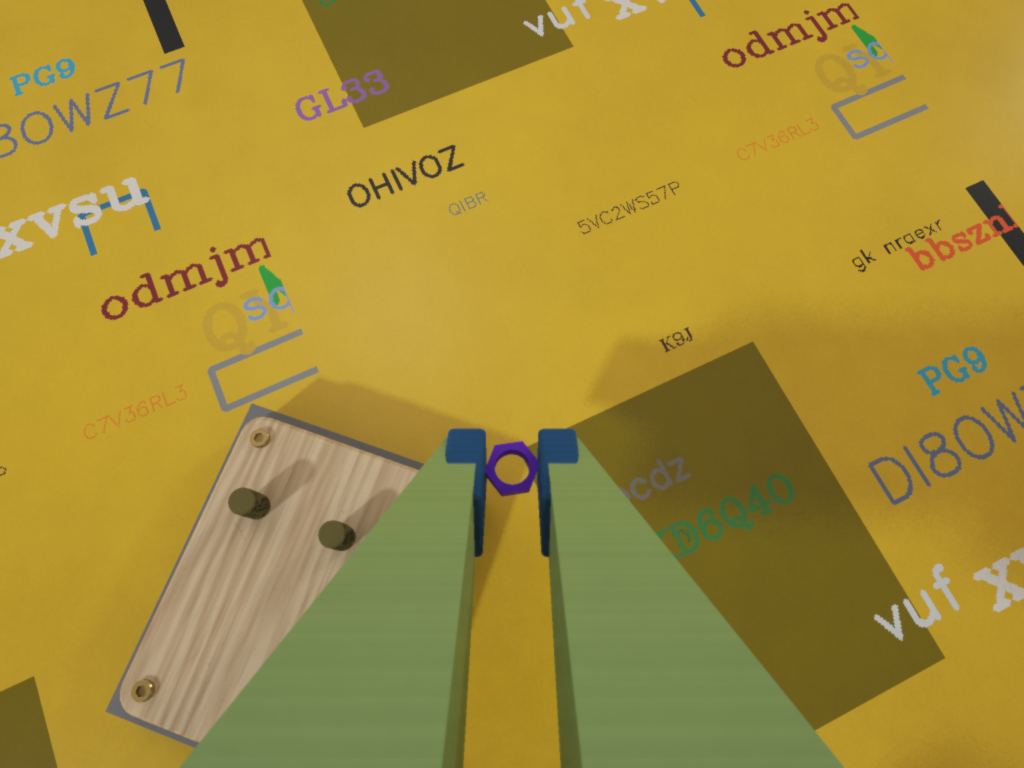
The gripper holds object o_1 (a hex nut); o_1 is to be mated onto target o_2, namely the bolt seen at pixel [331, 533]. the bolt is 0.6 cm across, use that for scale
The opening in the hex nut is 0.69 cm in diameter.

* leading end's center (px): (511, 471)
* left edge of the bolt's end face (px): (317, 533)
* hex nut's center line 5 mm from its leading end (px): (512, 466)
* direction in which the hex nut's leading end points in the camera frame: [-0.02, 0.29, 0.96]
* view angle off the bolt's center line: 15°
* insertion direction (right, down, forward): [-0.01, 0.29, 0.96]
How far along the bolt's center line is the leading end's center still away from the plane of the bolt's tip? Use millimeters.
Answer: Can't tell exactly from nearly end-on: roughly 0 to 13 mm. A look from the side would help.
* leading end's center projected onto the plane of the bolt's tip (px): (511, 478)
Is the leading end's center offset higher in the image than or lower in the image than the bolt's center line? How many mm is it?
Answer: 11.7 mm higher
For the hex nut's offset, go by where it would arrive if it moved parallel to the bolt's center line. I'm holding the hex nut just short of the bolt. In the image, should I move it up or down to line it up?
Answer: down
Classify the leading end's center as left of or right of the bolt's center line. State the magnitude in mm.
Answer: 38.0 mm right
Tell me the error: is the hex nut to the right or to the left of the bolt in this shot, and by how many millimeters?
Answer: To the right, 38.0 millimeters
